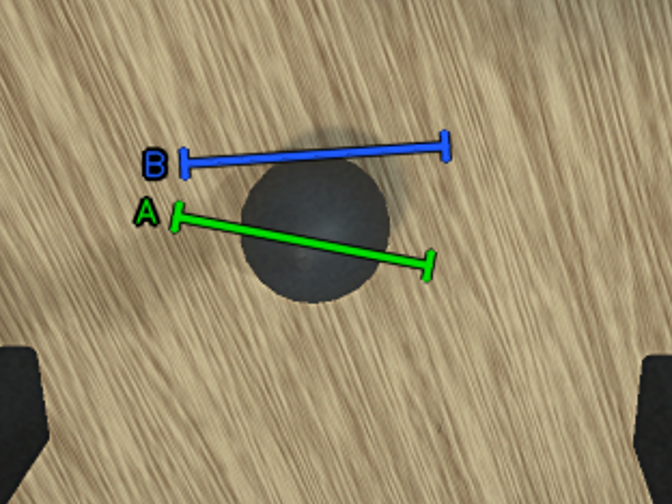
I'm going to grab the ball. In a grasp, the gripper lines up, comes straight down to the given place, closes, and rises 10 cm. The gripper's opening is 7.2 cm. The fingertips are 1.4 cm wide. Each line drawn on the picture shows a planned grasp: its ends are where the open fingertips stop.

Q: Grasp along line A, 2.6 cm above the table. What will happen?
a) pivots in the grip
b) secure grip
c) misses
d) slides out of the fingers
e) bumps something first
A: b
